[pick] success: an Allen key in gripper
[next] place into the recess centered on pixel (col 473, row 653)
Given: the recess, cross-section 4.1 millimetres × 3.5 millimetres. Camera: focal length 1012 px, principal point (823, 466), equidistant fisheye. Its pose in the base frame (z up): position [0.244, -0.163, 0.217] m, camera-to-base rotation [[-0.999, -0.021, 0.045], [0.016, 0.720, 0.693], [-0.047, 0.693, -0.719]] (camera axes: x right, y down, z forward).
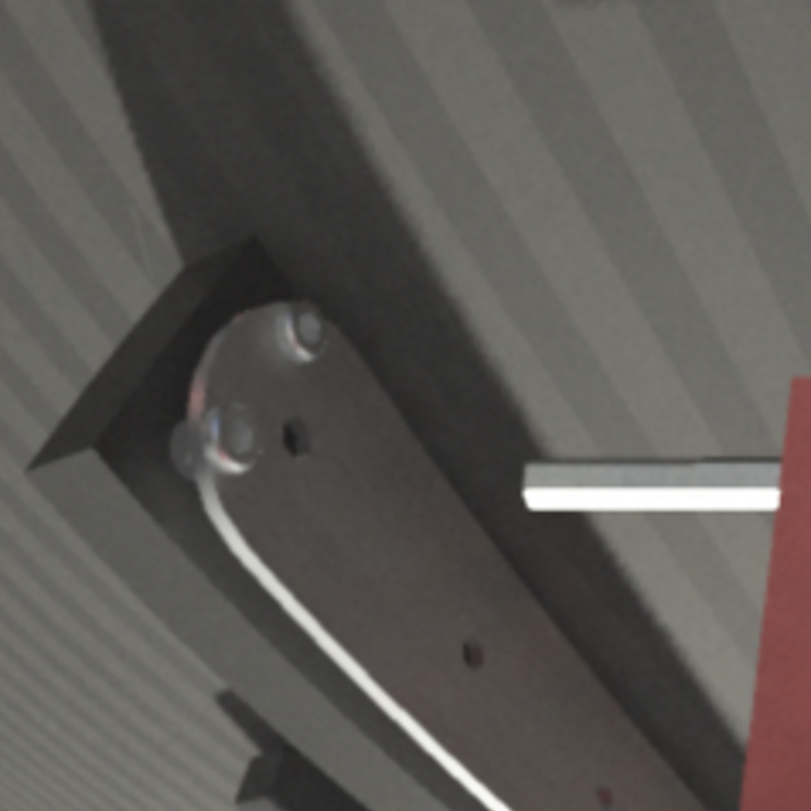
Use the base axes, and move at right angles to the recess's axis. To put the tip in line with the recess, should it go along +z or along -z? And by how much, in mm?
-z, 6 mm
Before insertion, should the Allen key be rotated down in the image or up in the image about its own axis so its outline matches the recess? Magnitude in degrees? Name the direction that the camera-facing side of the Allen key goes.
Hard to tell from this view: somewhere between 6° up and 27° down. I'd look again from closer, or from another side.
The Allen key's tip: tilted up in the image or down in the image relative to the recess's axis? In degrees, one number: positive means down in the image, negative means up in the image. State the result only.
-9
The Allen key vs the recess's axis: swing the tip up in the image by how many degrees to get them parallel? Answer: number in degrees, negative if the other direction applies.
-9
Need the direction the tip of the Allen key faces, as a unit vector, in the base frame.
[1.00, 0.05, -0.01]
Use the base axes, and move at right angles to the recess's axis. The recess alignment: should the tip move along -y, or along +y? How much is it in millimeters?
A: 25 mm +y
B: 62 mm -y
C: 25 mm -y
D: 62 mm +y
A
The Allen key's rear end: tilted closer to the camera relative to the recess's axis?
No
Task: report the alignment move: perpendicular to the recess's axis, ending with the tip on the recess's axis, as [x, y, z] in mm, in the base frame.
[-7.2, 25.4, -6.4]
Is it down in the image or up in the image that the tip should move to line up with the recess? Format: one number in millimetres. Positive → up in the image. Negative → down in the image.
-14
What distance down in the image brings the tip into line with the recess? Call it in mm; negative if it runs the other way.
14
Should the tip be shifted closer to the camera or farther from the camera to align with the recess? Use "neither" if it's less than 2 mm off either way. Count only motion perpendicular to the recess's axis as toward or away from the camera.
Farther
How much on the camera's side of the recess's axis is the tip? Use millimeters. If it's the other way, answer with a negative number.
23
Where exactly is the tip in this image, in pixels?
(530, 483)
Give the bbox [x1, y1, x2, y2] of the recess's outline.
[463, 635, 483, 671]
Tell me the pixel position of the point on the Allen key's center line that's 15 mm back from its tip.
(729, 482)
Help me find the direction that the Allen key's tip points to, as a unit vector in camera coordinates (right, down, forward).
[-1.00, 0.01, 0.09]
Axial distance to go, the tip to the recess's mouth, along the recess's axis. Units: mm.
24 mm
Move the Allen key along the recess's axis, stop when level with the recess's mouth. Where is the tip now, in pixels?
(301, 530)
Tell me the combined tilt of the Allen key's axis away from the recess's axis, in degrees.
13°
